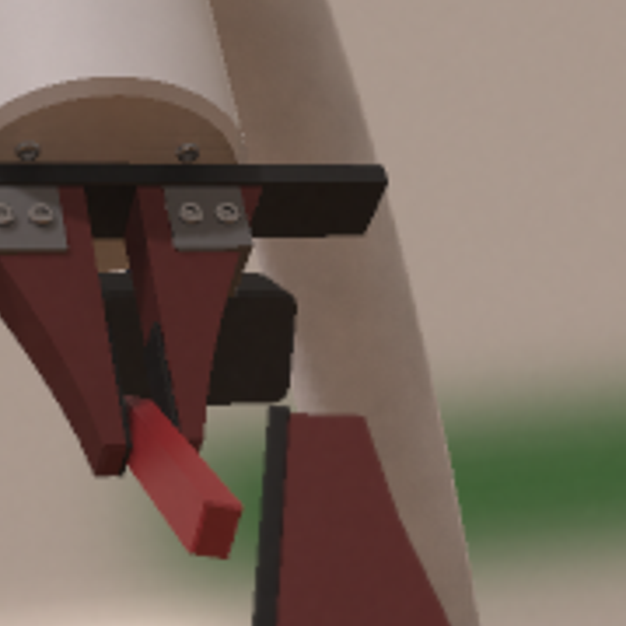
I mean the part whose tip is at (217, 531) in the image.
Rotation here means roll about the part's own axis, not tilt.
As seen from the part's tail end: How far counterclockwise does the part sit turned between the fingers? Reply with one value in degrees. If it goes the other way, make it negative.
15
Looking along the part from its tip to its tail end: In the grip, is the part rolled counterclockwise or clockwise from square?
Clockwise
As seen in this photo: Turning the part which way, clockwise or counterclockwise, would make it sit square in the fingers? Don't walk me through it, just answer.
Counterclockwise
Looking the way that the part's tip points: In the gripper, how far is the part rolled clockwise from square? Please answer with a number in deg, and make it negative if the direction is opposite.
-15
